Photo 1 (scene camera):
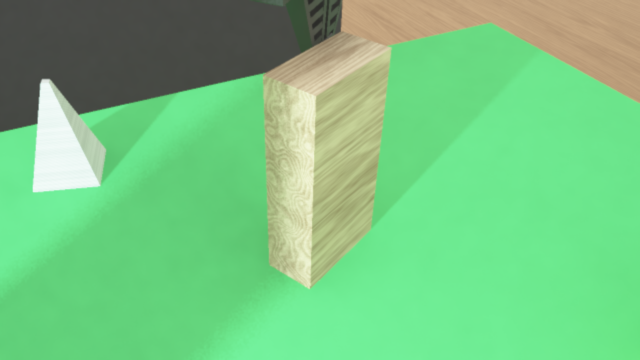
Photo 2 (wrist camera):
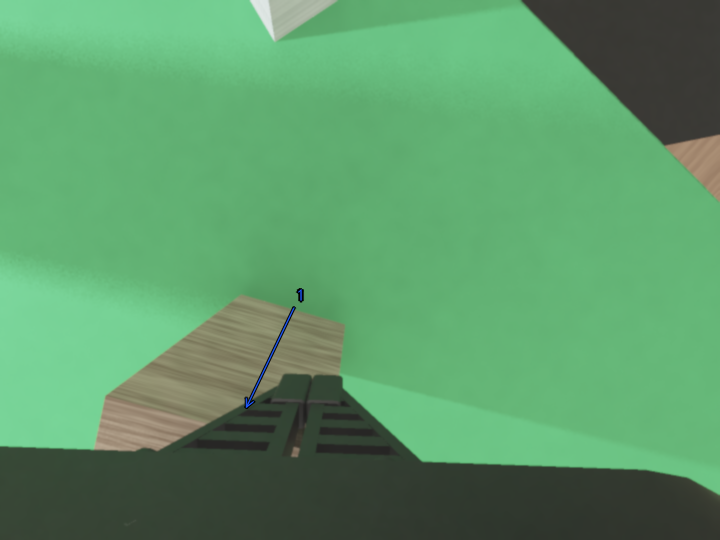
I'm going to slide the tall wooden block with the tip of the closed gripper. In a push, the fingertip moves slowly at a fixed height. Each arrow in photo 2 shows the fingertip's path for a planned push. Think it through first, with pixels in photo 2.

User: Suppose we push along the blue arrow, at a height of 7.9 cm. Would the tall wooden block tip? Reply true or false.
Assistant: Center of mass: (260, 378)
Path: (294, 307) to (246, 407)
The push is 7.9 cm up, and the edge of the base is 1.5 cm past the center of mass.
Tipping takes table friction over about 0.2, and most tables have more.
Answer: true
